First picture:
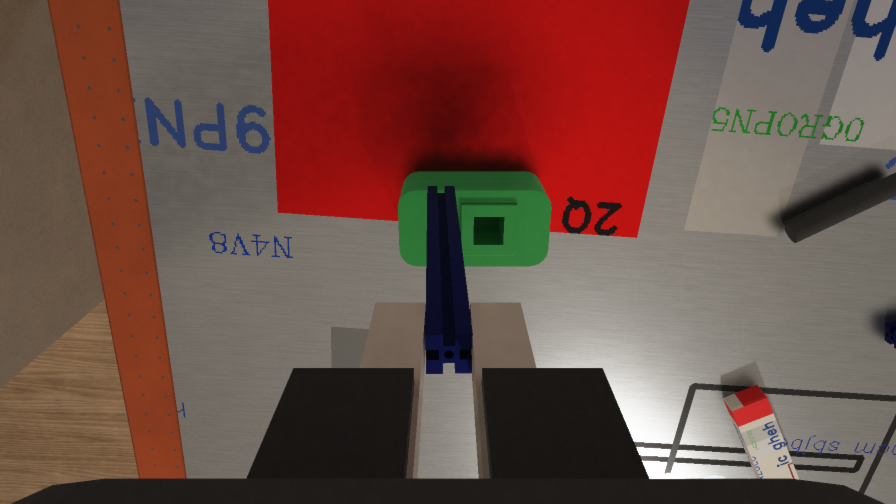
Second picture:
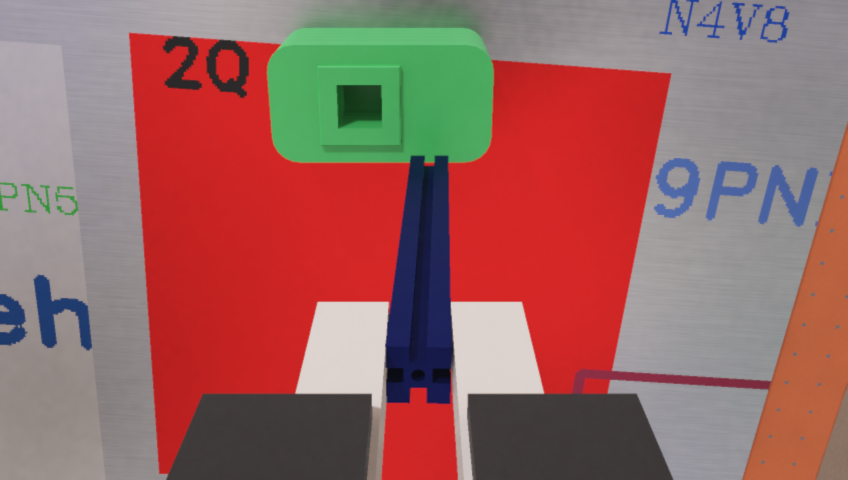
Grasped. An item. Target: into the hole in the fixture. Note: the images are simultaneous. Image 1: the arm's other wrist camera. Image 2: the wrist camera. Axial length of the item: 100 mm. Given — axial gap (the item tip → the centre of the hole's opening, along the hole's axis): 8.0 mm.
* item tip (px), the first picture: (440, 198)
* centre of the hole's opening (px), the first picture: (488, 231)
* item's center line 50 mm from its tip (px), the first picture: (443, 255)
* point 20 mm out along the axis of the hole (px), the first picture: (492, 251)
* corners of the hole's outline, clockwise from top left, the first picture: (473, 216), (504, 216), (503, 245), (473, 245)
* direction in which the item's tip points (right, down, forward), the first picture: [-0.03, -0.42, 0.91]
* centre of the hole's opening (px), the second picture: (359, 107)
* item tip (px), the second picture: (429, 173)
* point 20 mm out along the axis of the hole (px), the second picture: (354, 127)
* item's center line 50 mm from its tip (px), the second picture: (425, 246)
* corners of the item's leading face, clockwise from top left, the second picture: (410, 155), (448, 155), (447, 191), (410, 190)
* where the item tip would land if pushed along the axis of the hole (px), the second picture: (429, 163)
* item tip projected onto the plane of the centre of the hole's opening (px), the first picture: (441, 192)

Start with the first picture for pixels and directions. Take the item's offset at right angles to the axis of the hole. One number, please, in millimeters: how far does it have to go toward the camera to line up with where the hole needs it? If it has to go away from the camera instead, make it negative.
-18 mm

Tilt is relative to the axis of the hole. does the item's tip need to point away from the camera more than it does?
yes

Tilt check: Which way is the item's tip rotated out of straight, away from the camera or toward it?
The tip is rotated 2° toward the camera.
